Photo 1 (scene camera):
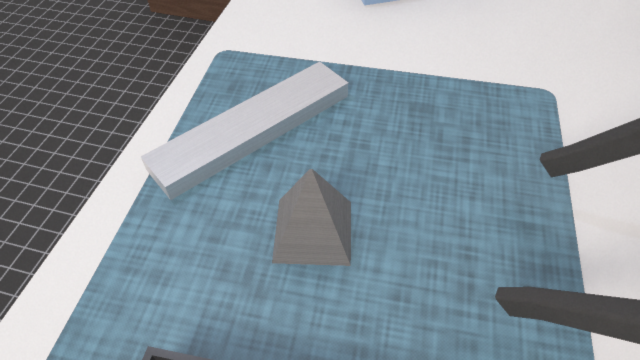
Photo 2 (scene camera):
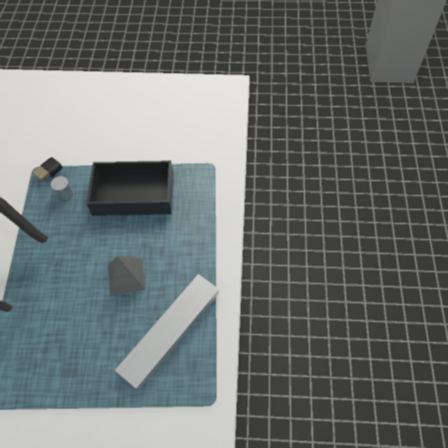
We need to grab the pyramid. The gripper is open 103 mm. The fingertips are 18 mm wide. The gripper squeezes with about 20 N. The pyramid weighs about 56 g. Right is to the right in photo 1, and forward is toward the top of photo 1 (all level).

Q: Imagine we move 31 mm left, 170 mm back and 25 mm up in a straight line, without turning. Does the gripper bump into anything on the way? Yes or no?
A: No
